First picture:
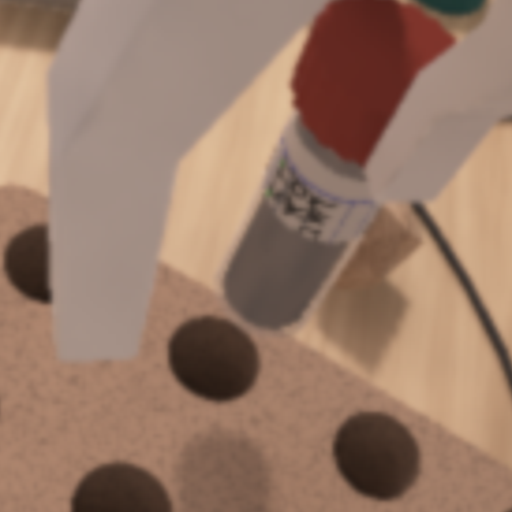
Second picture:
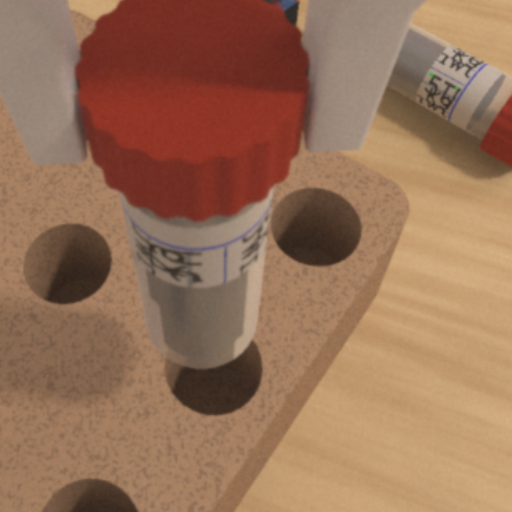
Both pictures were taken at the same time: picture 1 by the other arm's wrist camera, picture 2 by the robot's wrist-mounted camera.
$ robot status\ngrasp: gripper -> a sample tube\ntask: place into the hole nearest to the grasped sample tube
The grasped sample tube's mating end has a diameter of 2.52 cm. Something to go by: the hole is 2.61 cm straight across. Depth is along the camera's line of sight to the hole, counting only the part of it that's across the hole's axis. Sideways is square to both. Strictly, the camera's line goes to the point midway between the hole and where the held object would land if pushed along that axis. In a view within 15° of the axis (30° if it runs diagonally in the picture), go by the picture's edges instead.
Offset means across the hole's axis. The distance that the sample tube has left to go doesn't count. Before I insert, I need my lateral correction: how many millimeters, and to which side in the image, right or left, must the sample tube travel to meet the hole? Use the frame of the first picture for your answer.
2.9 mm, left
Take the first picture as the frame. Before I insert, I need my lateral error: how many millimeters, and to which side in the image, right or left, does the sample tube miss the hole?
2.9 mm, right
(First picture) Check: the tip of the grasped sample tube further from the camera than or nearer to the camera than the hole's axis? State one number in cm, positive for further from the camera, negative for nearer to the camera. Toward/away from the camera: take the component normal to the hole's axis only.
-0.10
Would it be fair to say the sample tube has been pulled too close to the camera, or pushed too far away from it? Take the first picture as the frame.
pulled
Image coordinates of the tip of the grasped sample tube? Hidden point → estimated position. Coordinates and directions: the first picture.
(263, 293)
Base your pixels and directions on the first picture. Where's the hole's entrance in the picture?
(214, 358)
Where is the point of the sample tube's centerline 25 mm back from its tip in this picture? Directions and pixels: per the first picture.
(295, 238)
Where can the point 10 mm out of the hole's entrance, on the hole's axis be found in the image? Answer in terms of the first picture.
(223, 341)
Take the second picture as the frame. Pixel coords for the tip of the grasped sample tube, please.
(200, 314)
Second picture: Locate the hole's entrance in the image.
(213, 365)
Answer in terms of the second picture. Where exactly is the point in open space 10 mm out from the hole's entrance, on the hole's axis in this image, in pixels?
(212, 352)
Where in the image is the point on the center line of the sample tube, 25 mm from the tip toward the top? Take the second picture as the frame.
(198, 266)
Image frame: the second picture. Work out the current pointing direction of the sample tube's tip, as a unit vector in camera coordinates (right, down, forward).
[0.08, 0.55, 0.83]
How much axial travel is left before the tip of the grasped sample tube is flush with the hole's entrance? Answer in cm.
3.94 cm
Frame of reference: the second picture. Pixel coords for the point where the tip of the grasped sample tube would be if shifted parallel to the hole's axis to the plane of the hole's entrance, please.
(203, 372)
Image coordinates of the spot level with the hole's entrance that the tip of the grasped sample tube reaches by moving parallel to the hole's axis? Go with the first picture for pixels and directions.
(222, 366)
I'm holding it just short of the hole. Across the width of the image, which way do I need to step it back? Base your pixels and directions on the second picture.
To the right.
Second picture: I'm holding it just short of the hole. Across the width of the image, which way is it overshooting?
To the left.
